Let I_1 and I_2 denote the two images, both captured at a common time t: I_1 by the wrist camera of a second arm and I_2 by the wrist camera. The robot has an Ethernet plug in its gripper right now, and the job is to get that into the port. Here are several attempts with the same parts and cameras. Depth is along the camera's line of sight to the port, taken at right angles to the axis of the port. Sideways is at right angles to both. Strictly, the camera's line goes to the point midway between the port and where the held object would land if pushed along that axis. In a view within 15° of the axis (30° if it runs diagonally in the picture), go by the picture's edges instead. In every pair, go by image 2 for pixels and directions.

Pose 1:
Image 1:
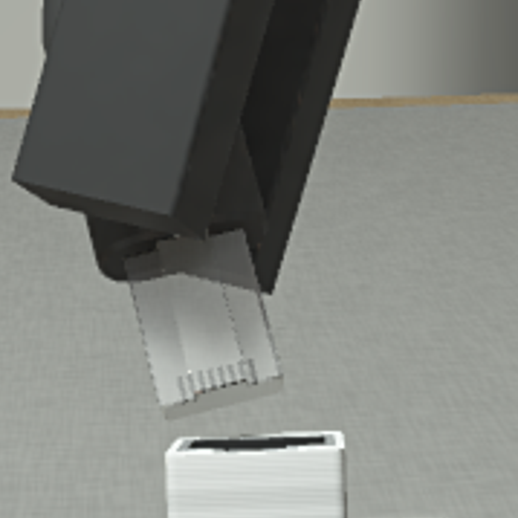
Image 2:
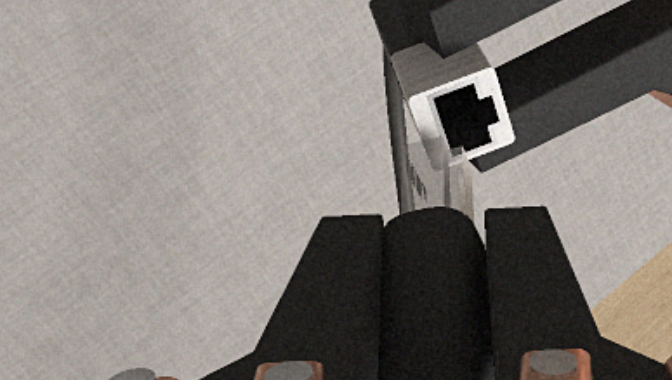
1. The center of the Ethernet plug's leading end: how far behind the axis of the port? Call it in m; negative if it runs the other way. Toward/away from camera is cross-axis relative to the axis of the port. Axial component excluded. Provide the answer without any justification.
0.003
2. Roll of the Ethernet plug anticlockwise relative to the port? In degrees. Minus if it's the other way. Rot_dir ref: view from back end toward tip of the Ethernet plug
4
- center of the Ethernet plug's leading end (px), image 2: (433, 162)
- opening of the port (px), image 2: (463, 120)
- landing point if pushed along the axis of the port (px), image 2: (429, 151)

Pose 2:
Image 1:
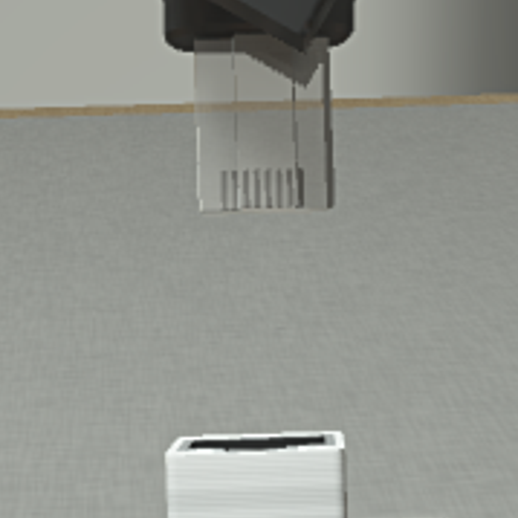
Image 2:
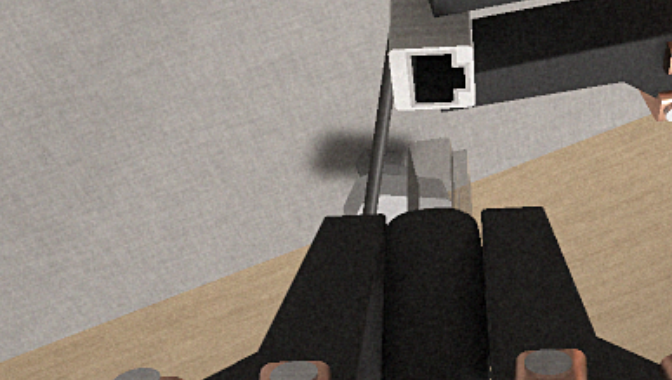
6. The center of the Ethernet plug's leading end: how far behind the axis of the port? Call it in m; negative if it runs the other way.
-0.002
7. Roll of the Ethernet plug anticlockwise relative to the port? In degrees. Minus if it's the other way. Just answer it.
5
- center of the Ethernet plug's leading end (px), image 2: (434, 162)
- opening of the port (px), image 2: (433, 79)
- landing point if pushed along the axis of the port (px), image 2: (432, 73)

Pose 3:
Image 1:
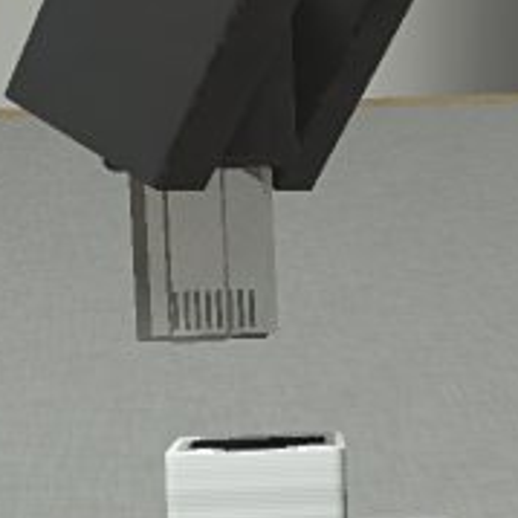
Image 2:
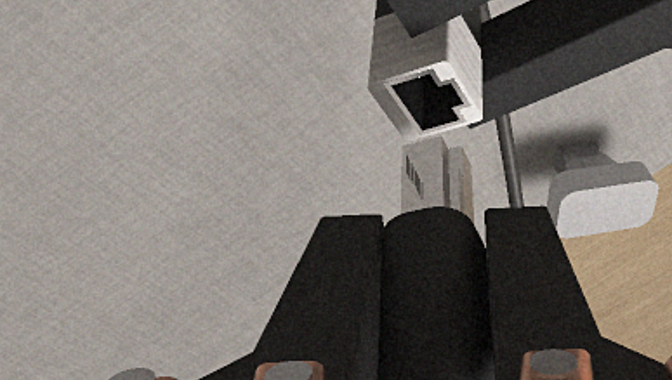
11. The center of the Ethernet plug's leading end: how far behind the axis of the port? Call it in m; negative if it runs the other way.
0.004
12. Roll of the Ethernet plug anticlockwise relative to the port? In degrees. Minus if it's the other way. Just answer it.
-6
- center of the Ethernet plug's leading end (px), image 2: (433, 162)
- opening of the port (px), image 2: (425, 102)
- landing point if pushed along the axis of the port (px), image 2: (435, 118)

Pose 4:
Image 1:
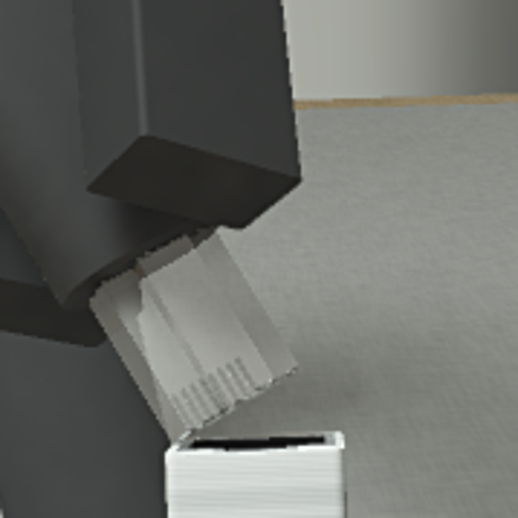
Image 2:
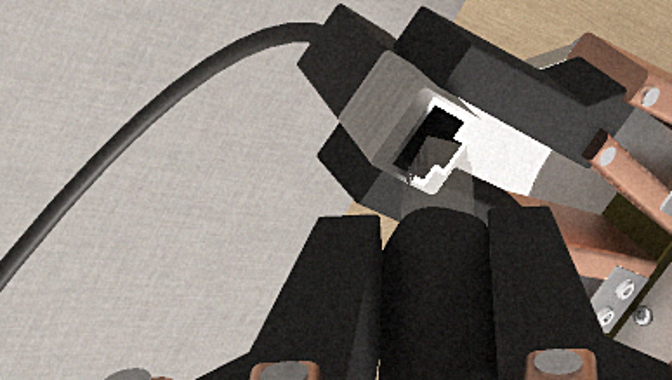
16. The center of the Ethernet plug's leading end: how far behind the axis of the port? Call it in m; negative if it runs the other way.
0.001
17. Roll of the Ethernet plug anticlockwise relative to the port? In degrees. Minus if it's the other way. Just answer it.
21
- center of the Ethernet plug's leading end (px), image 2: (433, 162)
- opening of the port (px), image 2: (428, 142)
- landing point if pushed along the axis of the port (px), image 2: (425, 152)
